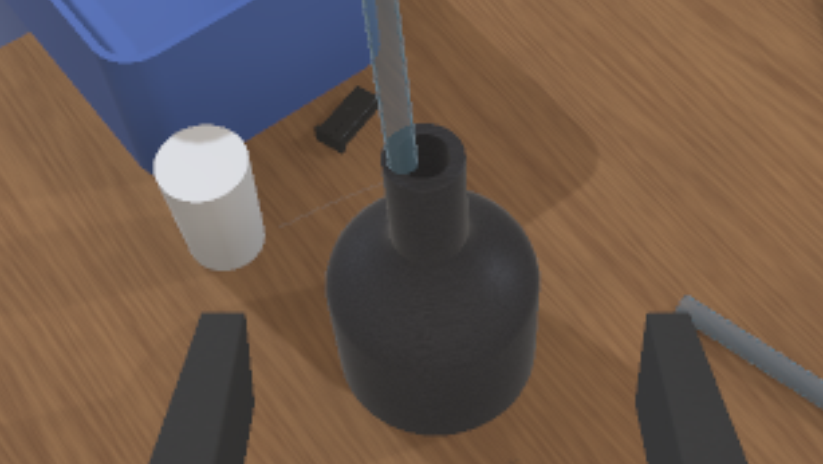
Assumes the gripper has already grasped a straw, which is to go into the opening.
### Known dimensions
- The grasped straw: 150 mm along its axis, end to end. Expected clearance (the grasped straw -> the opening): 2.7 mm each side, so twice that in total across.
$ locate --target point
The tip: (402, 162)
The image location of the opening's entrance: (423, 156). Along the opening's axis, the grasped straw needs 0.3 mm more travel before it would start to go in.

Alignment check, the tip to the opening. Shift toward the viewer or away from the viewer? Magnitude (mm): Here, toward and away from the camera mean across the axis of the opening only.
Away, 1 mm
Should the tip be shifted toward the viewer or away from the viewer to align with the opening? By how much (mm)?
Away, 1 mm
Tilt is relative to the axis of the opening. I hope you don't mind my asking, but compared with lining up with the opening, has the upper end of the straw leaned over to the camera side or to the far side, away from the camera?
Far side
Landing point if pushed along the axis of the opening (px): (402, 162)
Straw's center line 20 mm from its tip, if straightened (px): (397, 106)
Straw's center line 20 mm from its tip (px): (394, 103)
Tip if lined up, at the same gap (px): (423, 155)
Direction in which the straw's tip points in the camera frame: [0.04, 0.53, 0.85]
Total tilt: 2°
